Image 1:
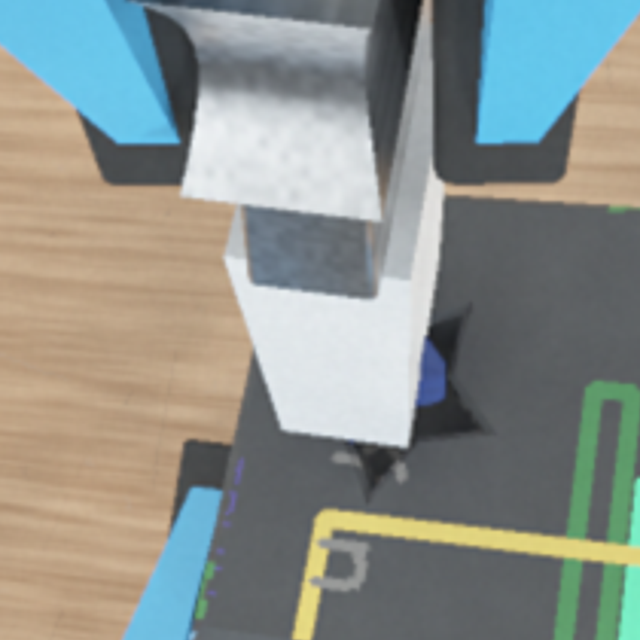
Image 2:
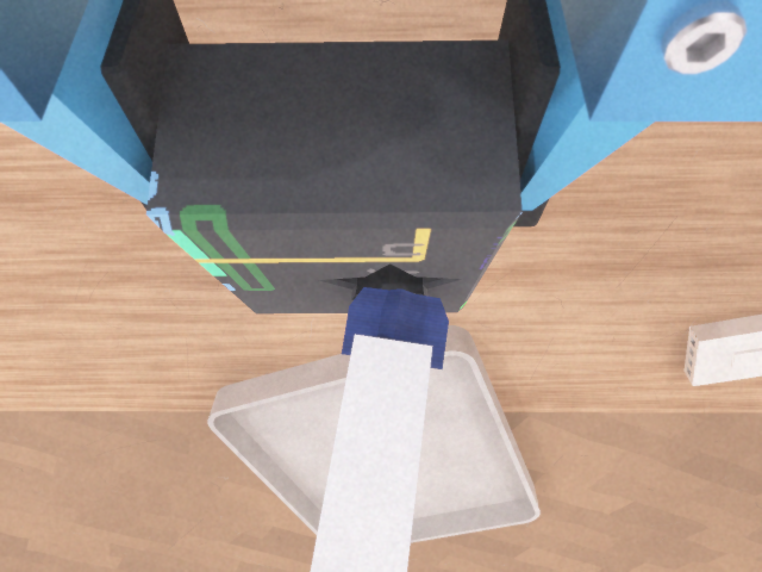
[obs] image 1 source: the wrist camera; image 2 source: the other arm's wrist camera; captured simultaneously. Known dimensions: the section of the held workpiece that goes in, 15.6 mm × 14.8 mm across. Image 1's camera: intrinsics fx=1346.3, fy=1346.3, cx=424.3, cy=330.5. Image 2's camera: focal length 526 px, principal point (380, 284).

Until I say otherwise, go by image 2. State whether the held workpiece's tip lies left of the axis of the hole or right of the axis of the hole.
Right

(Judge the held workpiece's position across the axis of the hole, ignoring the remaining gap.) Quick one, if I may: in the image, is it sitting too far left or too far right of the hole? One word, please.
right

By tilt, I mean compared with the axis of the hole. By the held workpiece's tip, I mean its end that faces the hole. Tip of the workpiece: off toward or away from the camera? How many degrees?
Toward, 7.0°

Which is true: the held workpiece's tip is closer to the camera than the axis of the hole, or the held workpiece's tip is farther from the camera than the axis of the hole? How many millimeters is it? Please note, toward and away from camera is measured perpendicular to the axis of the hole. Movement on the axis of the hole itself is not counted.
0.2 mm farther

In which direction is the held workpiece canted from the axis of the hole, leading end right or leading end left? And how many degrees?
9.1 degrees right

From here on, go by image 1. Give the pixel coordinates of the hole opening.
(388, 386)

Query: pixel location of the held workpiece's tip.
(366, 378)

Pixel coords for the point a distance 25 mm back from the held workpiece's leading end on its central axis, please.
(354, 243)

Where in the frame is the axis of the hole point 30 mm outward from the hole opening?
(309, 256)

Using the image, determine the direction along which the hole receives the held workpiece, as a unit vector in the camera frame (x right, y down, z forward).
[0.17, 0.36, 0.92]

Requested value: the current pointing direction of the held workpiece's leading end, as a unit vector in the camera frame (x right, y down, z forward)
[0.00, 0.46, 0.89]

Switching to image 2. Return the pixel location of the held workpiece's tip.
(401, 294)

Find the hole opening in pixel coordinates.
(389, 286)

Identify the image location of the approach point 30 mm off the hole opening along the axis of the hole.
(391, 485)

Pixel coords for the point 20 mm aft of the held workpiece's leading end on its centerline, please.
(383, 421)

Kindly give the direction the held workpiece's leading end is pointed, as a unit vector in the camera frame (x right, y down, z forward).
[0.15, -0.98, 0.14]

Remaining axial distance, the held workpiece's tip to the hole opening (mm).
1.4 mm

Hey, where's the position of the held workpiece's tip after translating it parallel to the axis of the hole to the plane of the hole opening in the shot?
(401, 286)

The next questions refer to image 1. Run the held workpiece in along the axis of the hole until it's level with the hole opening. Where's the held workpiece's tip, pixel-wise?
(369, 383)
